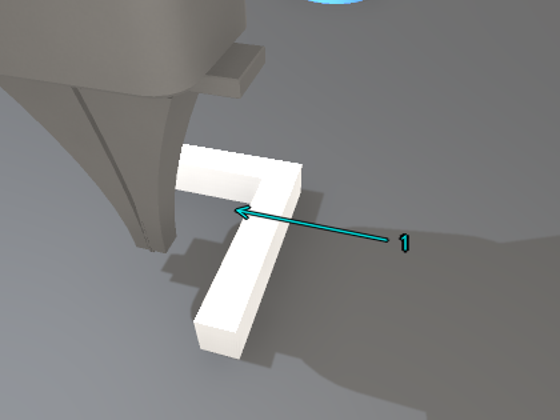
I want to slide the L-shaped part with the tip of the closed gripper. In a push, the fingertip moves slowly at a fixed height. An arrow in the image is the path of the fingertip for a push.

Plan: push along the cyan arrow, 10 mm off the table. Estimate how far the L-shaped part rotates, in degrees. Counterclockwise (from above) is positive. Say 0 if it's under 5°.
0

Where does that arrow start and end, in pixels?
From (386, 240) to (237, 210)
